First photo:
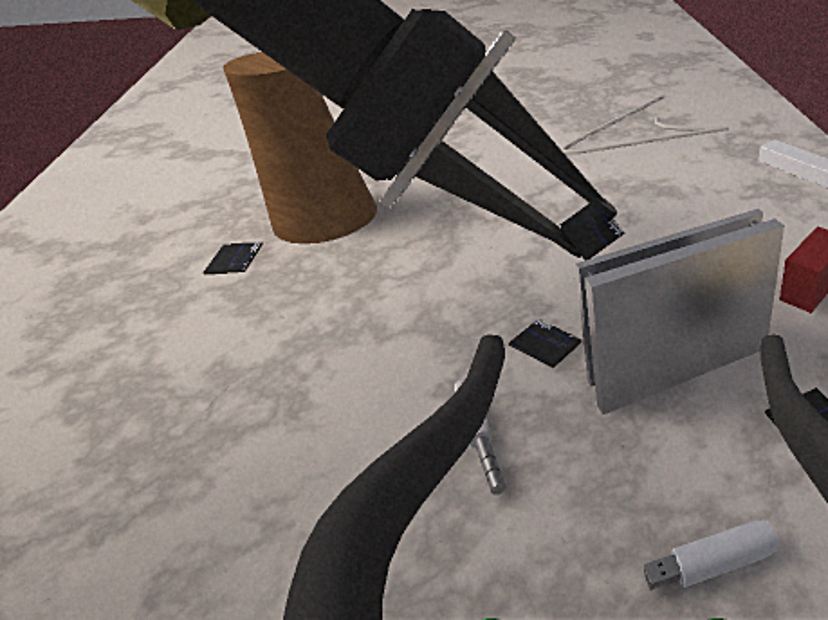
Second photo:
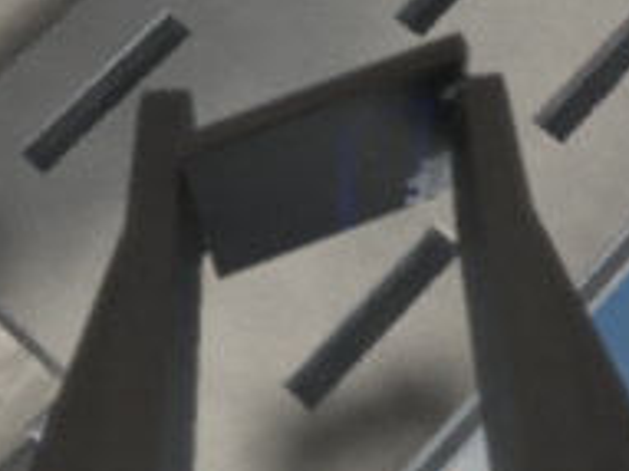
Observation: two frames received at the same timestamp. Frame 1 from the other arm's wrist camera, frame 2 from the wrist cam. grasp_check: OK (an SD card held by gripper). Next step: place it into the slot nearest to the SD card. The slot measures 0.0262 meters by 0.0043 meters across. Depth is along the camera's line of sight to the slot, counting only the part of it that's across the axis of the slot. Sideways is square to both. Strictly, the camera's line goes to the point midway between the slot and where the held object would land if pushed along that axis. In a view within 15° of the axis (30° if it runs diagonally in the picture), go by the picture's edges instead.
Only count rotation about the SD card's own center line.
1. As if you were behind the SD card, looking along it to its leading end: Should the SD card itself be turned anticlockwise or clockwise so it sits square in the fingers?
Clockwise
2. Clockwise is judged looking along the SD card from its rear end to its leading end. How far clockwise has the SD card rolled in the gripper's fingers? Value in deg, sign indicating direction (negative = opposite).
-19
